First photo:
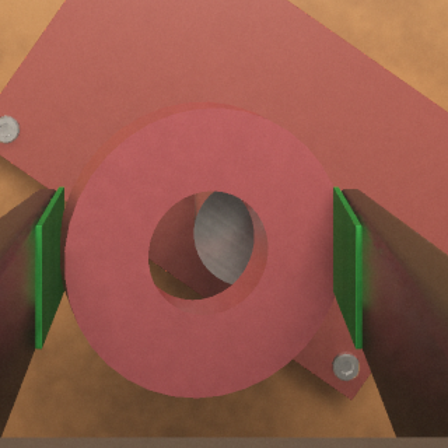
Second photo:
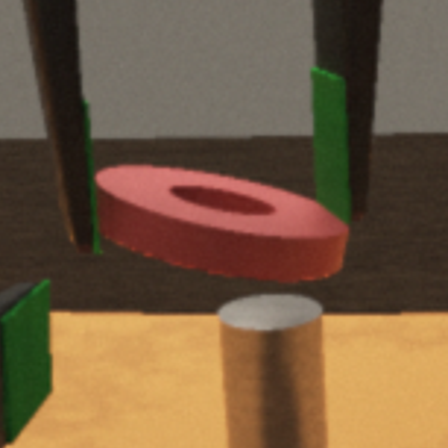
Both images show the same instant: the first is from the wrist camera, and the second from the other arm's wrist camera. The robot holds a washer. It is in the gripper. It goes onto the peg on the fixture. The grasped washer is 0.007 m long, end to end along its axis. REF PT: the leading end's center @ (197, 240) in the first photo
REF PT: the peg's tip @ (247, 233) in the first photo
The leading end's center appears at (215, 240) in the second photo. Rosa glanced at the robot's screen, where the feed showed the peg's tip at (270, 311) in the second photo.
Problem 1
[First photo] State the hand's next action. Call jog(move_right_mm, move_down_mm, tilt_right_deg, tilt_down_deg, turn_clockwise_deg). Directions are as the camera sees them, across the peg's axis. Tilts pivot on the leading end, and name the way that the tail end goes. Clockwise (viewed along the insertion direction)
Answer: jog(8.0, 2.1, -14, -1, 0)

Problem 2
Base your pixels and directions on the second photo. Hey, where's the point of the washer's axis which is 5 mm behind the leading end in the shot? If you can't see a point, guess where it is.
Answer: (220, 211)

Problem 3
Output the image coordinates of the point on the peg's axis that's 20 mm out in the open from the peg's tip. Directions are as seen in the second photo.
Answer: (263, 194)

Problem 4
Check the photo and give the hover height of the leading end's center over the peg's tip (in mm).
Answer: 12.6

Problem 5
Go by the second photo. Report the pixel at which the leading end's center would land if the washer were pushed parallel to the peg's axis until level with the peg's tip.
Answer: (219, 313)

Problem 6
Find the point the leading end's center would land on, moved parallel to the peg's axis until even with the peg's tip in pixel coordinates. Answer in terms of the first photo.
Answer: (197, 220)

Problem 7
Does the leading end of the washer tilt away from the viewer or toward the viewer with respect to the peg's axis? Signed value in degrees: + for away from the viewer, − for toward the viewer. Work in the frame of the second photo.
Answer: -3

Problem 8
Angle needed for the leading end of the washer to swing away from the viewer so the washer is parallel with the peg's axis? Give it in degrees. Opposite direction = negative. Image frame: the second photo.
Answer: 3
